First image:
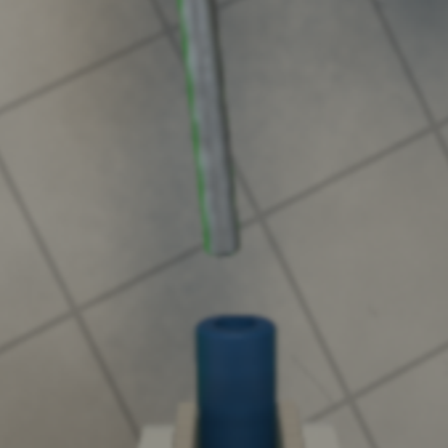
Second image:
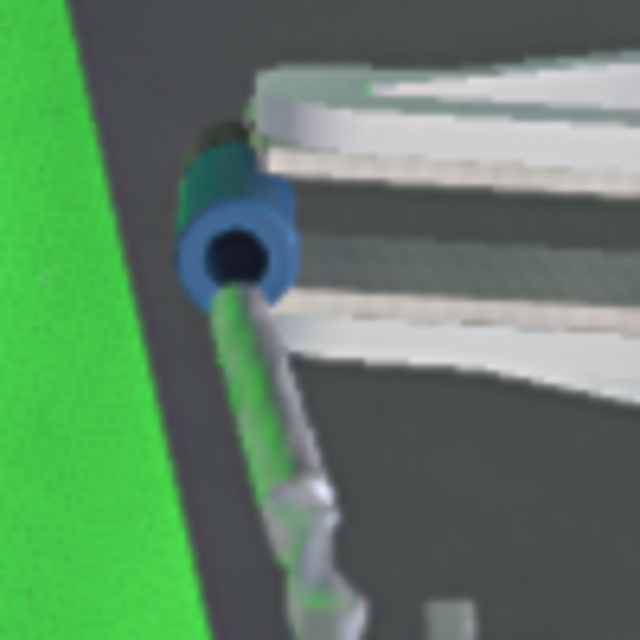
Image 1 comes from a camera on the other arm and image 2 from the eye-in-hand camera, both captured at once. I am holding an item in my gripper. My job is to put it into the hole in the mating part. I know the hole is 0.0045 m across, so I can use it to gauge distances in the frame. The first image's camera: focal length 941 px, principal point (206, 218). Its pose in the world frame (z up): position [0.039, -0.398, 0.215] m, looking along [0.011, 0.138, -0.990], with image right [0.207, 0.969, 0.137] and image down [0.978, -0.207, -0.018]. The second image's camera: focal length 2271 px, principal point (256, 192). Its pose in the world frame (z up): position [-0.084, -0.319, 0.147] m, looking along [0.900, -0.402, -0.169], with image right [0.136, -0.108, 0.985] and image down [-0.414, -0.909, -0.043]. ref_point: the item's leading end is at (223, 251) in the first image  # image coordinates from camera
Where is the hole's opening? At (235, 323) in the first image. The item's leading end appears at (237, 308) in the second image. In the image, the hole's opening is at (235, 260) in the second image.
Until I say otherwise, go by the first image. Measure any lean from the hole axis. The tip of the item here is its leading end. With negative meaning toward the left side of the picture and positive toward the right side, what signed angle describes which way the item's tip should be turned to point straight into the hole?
-4°
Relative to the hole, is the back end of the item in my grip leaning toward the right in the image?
No
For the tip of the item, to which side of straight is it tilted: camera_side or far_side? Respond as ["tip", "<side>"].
["tip", "far_side"]
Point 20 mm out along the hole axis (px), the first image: (230, 127)
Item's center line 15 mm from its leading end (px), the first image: (208, 104)
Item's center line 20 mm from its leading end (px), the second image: (278, 444)
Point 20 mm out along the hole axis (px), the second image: (236, 356)
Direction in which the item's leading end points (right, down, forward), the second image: [-0.12, -0.33, 0.93]
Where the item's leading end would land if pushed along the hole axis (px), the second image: (237, 274)
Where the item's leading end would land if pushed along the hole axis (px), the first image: (225, 324)
